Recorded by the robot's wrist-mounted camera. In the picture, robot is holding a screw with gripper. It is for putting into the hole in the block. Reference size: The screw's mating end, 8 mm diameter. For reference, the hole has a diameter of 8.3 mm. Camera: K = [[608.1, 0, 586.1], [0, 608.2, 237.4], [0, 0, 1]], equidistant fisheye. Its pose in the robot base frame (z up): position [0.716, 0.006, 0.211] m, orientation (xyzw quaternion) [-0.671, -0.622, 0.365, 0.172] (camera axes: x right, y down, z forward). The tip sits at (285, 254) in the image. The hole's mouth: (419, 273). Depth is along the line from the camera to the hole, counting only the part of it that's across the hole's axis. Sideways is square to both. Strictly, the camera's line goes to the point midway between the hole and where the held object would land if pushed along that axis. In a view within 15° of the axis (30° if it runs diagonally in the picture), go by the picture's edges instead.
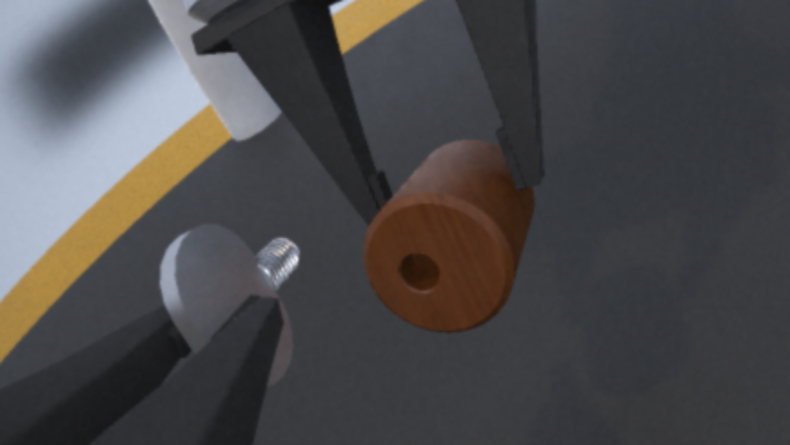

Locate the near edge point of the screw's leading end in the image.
(293, 242)

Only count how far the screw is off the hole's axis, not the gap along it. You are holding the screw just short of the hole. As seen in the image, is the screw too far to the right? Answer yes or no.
No

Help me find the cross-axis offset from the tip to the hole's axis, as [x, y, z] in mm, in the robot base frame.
[1.4, 25.9, -12.0]

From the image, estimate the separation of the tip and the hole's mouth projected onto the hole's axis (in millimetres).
3 mm

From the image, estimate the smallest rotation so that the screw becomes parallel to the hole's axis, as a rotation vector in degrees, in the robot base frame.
[-1, 1, 2]

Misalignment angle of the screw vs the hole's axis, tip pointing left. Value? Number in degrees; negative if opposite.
-2

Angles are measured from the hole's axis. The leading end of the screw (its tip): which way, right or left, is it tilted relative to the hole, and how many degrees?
Right, 2°

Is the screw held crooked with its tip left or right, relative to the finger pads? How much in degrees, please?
right, 2°

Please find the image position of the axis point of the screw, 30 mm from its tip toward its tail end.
(205, 332)

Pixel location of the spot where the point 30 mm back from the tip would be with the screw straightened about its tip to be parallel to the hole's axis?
(210, 333)

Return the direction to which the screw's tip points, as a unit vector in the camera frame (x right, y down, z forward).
[0.07, -0.42, 0.91]

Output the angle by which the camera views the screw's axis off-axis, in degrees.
41°

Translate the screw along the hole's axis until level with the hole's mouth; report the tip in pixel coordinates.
(291, 248)
